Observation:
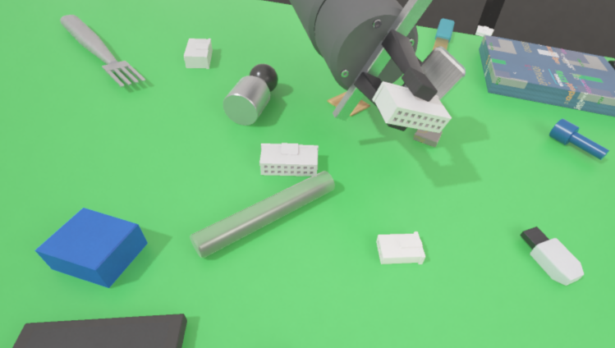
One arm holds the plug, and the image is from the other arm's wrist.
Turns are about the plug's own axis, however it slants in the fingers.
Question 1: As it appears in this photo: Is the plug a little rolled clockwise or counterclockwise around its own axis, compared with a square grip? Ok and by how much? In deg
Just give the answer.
counterclockwise, 8.9°
